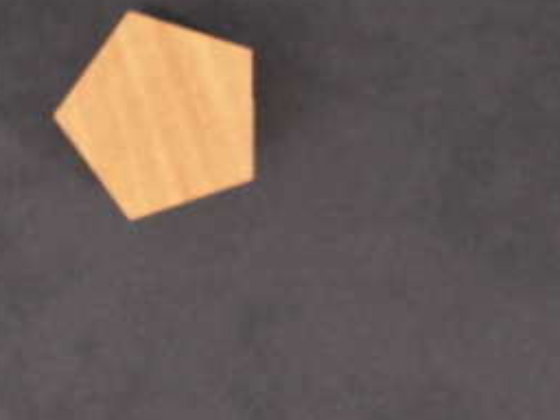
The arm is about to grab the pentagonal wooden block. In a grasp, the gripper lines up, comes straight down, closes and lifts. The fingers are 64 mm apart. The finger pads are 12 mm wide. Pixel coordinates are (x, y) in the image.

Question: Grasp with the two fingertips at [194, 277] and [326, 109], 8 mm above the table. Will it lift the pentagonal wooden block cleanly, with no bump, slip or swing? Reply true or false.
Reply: false
